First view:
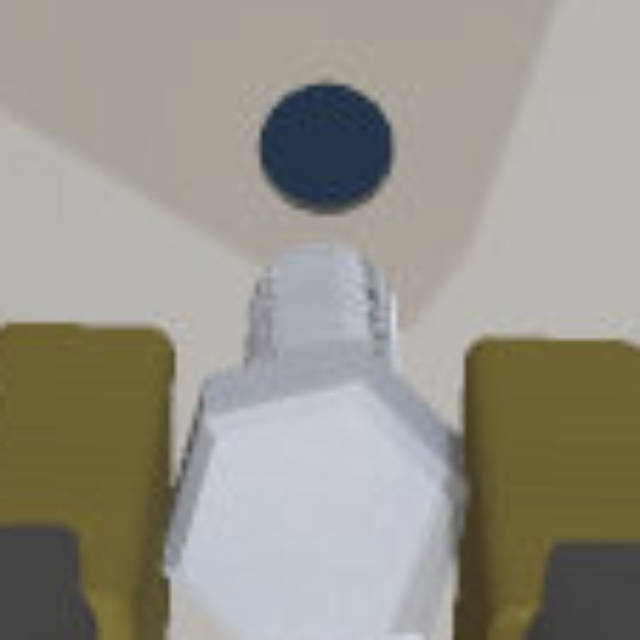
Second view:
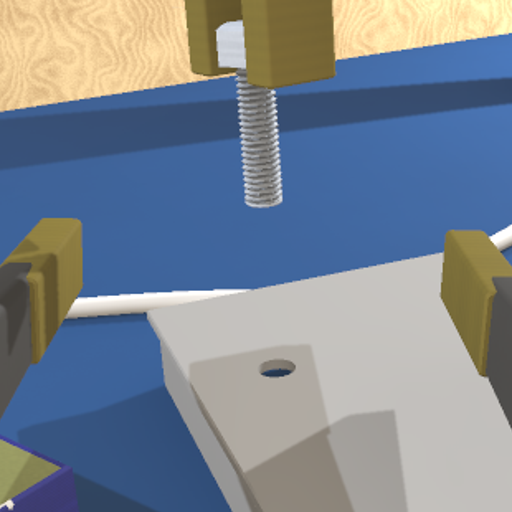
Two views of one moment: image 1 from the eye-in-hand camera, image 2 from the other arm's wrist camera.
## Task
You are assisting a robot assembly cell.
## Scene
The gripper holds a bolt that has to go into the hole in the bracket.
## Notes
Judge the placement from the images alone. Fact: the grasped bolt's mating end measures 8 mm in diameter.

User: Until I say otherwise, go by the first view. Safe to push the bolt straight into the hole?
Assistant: Yes. It's lined up and straight, so slide it straight in.
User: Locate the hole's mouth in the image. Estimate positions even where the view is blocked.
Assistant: (326,149)
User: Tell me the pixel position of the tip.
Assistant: (322,313)
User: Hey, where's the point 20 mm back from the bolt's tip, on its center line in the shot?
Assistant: (318,426)
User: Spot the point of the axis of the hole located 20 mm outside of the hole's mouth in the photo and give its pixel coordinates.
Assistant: (324,231)
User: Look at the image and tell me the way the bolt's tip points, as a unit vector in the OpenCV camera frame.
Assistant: [-0.01, -0.26, 0.96]
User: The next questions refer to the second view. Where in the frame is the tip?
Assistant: (264,202)
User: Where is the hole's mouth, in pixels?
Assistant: (276,368)
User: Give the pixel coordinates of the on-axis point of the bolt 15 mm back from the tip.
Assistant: (259,130)
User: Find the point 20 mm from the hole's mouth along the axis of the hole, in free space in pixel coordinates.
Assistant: (270,282)
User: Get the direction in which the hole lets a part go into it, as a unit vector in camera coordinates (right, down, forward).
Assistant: [0.06, 0.95, 0.31]
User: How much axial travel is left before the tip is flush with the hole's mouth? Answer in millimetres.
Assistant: 37.8 mm
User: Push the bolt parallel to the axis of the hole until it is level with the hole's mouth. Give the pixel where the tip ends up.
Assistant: (276,368)
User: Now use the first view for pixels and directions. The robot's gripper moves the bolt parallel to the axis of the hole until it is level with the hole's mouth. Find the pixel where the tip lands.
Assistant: (327,147)
